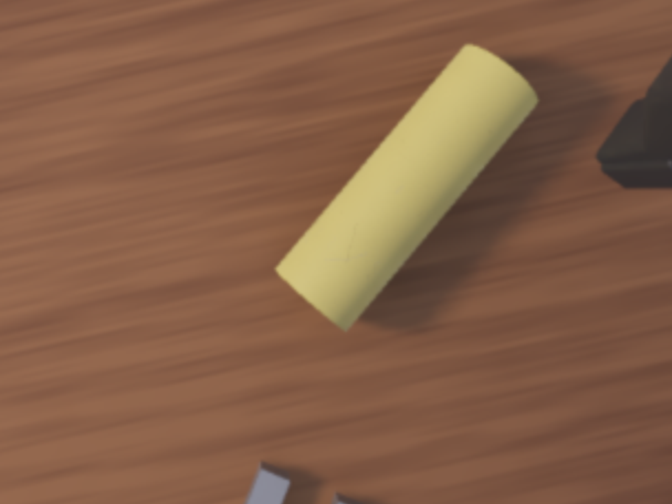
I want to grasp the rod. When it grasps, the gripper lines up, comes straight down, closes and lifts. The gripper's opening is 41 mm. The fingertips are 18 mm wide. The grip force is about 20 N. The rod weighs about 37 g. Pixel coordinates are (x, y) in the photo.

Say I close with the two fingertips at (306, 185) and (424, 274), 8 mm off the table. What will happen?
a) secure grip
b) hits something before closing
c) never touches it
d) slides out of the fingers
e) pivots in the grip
a
